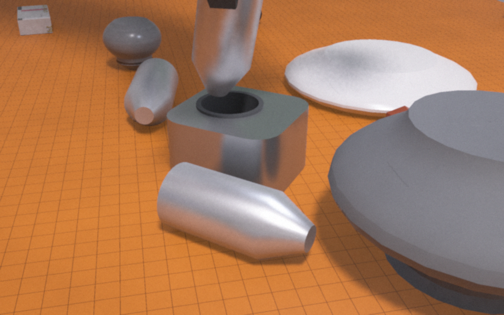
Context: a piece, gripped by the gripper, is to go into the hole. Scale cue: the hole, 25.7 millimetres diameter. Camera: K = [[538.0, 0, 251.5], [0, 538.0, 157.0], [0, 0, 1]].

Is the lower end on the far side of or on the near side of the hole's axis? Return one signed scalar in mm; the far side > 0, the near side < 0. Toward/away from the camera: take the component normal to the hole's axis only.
+1
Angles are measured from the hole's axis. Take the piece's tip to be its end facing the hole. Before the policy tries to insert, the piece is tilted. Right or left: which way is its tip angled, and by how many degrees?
Left, 8 degrees
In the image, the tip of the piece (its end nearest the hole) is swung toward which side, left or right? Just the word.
left
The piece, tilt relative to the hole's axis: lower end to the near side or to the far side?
far side
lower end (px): [217, 90]
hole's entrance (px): [229, 102]
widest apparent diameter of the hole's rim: 58 px
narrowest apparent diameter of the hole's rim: 22 px
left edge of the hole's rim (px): [200, 103]
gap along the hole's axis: 5 mm
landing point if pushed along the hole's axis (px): [217, 101]
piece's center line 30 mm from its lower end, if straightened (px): [215, 22]
